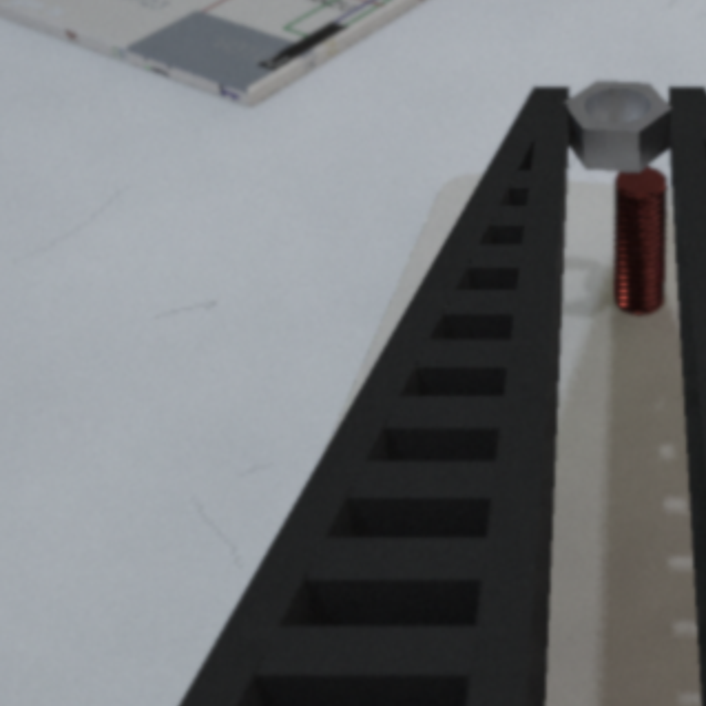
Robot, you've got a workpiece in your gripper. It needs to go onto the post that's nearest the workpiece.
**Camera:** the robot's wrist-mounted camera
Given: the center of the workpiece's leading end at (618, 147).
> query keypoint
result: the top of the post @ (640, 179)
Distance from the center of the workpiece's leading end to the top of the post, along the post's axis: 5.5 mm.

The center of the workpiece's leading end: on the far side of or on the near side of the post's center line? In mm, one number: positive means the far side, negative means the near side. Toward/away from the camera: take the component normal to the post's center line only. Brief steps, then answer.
Bottom at (618, 147), post at (640, 179)
Gap along the axis ≈ 5.5 mm
Pushed straight on, it lands at (618, 190)
Its miss has a component of 11.7 px to the near side
Scale that way ≈ 5.33 px/mm
Offset = 11.7 / 5.33 = 2.2 mm
So: -2.2
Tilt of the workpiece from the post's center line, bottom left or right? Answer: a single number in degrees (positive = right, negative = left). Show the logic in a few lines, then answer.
Bottom at (618, 147)
10 mm back along its center line: (616, 63)
If it were straight, that would be at (618, 63)
The difference has a component of 2.4 px left
At about 10.0 px/mm, that's 2.4 / 10.0 = 0.2 mm
Its top leans asin(0.2 / 10) = 1° that way, so its bottom points right
So: 1
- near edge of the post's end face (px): (641, 194)
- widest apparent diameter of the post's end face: 53 px
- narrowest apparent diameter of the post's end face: 30 px
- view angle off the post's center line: 56°
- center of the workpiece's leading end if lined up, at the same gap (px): (641, 136)
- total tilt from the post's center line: 1°
